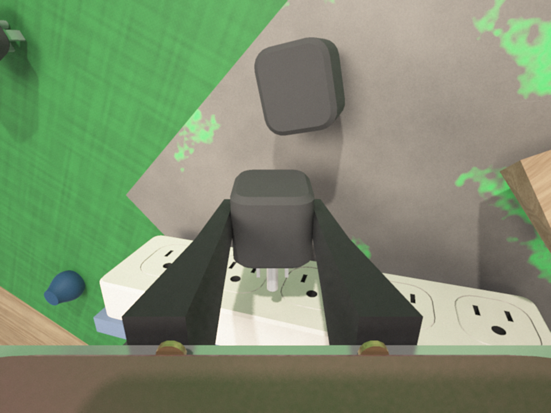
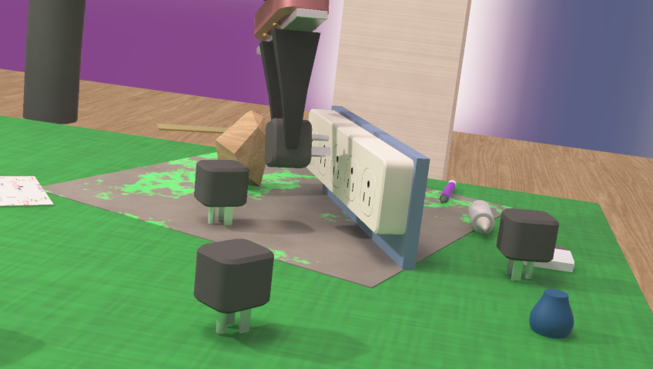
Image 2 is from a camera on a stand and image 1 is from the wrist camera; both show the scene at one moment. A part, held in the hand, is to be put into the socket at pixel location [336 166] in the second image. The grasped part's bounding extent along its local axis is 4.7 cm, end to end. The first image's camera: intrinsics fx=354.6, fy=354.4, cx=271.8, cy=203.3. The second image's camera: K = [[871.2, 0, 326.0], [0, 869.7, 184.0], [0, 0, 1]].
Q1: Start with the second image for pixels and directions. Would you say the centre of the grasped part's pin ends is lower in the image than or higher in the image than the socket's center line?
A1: Higher
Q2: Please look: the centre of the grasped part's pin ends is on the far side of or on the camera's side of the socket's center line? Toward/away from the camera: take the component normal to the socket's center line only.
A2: Camera's side
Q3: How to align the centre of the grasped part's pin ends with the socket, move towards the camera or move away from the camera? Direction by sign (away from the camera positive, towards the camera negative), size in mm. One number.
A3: 19
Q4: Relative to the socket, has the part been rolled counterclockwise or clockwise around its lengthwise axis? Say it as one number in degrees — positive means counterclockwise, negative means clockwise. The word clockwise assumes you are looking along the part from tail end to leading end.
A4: 18
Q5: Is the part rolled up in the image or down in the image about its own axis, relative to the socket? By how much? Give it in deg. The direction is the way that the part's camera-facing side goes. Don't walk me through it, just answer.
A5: 18° up
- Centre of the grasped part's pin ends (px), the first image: (272, 280)
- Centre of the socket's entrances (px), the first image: (314, 286)
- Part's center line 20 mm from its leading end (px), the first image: (272, 241)
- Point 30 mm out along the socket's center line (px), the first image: (317, 232)
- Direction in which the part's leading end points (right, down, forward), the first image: [0.00, 0.92, 0.40]
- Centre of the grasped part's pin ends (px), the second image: (328, 145)
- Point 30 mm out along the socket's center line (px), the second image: (299, 164)
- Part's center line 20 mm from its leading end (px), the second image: (303, 144)
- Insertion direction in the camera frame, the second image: [0.96, 0.04, 0.28]
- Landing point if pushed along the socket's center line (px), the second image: (344, 146)
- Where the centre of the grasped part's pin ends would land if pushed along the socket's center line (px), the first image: (272, 304)
